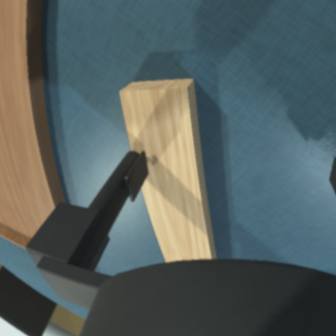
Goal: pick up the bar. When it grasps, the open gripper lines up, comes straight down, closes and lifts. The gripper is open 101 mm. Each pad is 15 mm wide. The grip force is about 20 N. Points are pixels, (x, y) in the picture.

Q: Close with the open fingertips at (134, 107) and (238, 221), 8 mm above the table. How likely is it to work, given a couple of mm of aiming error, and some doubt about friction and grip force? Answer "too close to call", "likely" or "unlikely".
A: unlikely
